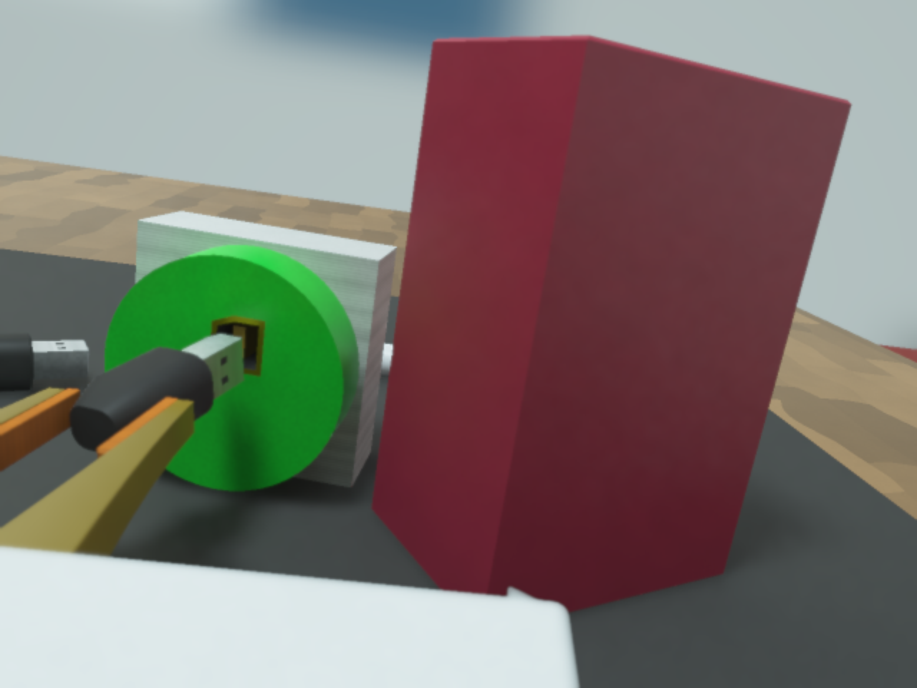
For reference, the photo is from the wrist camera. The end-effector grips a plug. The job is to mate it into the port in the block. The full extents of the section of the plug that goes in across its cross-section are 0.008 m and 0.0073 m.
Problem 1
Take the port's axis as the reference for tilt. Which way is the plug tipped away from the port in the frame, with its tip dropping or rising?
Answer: rising
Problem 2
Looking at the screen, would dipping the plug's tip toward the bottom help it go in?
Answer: Yes
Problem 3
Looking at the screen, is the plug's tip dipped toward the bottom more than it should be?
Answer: No
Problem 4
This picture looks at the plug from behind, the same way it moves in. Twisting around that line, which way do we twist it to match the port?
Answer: Clockwise.
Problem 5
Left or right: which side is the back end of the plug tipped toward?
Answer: Left
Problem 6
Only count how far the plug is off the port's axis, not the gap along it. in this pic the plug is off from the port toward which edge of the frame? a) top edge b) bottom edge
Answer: b
